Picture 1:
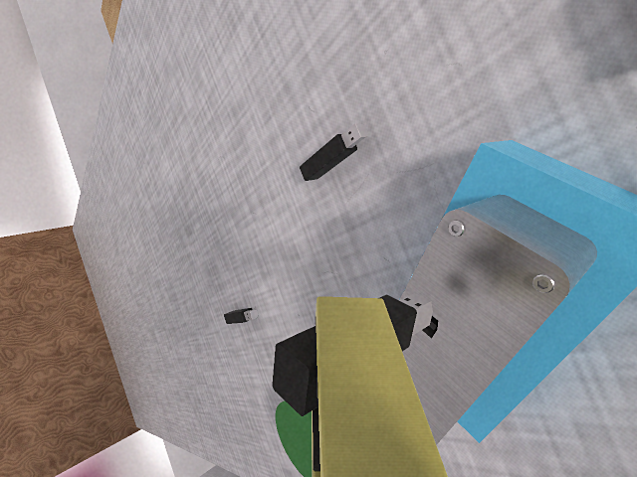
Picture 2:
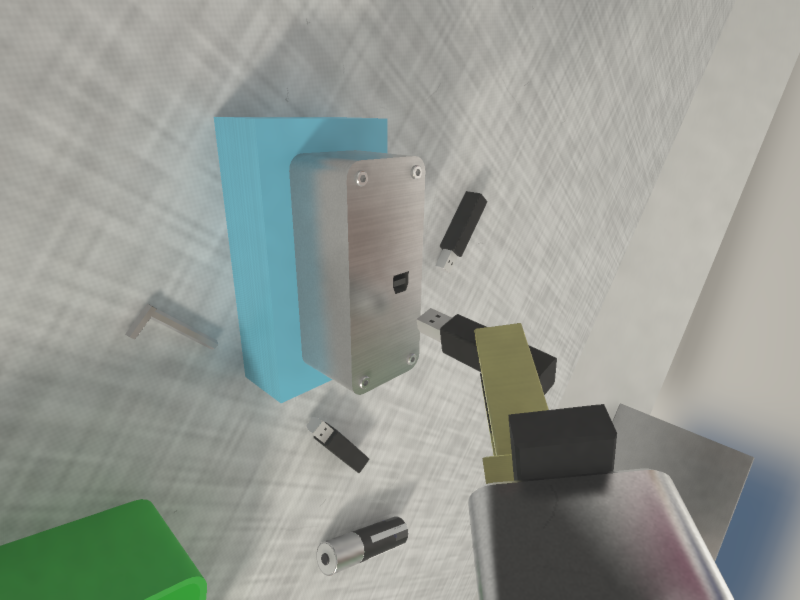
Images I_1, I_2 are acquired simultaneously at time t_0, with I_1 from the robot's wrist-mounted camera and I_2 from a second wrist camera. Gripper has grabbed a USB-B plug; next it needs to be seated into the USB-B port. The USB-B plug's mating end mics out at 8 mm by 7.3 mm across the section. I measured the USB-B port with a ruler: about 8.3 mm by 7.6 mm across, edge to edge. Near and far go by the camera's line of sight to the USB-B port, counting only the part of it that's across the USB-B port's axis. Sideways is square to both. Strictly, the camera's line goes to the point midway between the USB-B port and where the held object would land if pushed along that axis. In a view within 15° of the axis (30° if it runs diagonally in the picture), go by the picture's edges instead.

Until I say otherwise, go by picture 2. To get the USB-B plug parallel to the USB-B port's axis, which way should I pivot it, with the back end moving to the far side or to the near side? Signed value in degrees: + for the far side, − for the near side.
-3
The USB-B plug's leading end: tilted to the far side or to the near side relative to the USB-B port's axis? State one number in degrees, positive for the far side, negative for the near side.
-3
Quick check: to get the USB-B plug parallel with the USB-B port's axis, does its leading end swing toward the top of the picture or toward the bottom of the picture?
down
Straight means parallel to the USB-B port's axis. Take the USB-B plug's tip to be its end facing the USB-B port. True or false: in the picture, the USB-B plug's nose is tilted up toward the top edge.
True
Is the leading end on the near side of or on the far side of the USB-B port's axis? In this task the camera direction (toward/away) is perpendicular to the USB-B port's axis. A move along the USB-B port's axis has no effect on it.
far side
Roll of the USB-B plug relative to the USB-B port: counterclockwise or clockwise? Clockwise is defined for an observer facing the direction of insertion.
counterclockwise
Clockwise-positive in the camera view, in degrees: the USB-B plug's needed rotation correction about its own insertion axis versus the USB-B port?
17°
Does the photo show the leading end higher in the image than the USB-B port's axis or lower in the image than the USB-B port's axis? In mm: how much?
10.3 mm lower
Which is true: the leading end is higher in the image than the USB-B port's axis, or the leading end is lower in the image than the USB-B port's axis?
lower
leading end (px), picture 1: [420, 307]
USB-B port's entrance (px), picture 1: [426, 322]
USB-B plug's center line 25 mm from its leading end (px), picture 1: [368, 336]
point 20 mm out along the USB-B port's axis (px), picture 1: [391, 347]
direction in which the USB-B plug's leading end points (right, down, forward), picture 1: [0.71, -0.15, 0.68]
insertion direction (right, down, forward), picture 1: [0.72, -0.22, 0.65]
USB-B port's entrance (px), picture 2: [401, 283]
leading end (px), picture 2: [424, 320]
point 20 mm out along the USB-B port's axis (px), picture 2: [441, 297]
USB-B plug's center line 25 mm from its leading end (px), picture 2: [479, 347]
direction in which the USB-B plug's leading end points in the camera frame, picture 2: [-0.72, -0.33, 0.61]
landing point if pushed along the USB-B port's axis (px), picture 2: [401, 312]
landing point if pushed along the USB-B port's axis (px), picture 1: [440, 295]
